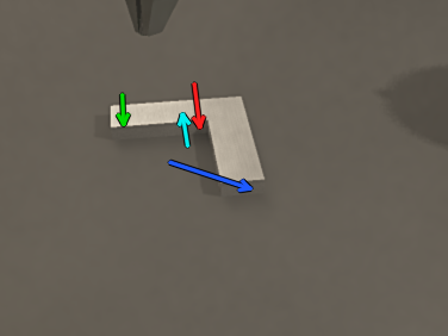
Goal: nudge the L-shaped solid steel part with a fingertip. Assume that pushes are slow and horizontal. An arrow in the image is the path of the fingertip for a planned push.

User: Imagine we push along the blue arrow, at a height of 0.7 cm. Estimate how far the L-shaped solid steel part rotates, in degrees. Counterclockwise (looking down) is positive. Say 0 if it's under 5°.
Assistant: 18
